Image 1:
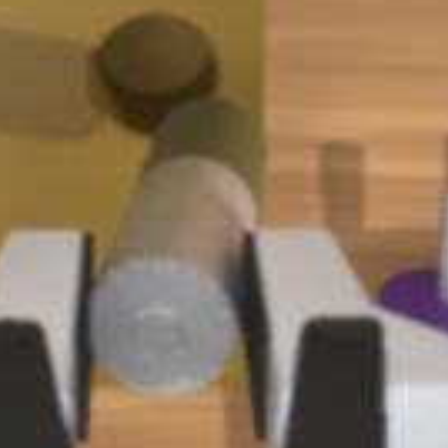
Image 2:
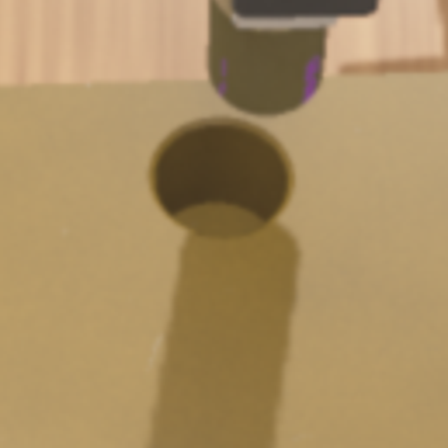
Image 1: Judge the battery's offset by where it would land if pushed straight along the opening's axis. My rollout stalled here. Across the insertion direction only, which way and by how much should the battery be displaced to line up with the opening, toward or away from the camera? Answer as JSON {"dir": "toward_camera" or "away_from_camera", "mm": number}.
{"dir": "toward_camera", "mm": 5.7}

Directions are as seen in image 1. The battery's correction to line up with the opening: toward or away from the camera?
Toward

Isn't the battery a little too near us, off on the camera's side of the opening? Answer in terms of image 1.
No

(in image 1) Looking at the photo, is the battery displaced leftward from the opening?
No

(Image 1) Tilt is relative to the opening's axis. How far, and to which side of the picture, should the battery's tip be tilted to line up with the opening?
8° to the left

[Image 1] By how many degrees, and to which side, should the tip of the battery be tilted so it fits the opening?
8° to the left

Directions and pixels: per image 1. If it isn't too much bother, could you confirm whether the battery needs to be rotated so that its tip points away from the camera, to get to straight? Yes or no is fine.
No

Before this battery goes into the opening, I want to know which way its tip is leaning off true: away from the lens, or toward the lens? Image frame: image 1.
Away from the lens
